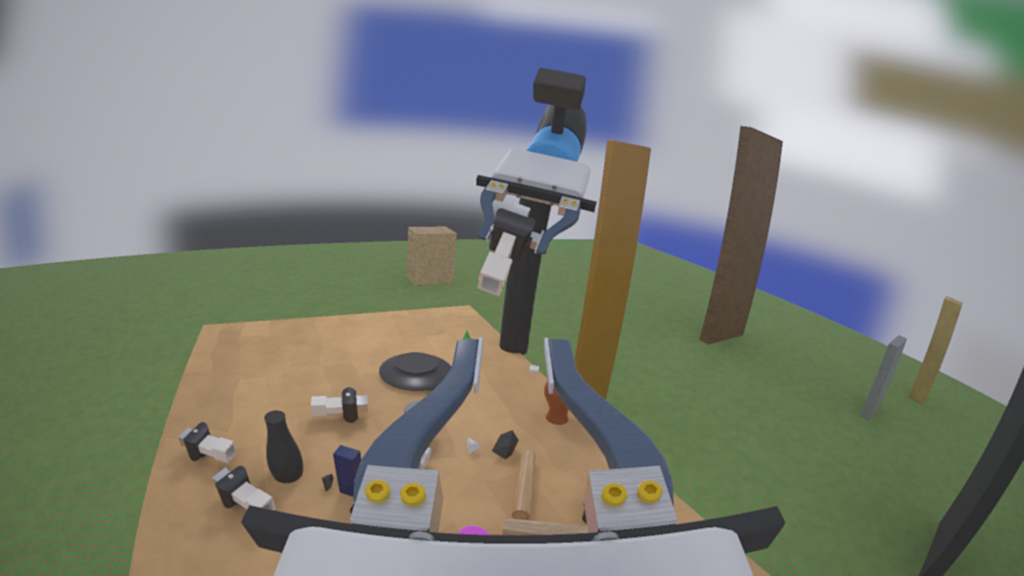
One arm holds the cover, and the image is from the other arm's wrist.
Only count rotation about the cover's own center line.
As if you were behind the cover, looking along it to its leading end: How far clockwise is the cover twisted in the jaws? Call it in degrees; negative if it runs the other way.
-9

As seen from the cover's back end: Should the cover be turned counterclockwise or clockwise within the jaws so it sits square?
clockwise

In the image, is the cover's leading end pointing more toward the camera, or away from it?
toward

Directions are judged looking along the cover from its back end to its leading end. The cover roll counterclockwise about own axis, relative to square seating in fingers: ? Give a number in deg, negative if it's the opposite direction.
9

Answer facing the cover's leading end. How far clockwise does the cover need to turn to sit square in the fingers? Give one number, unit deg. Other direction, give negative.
-9
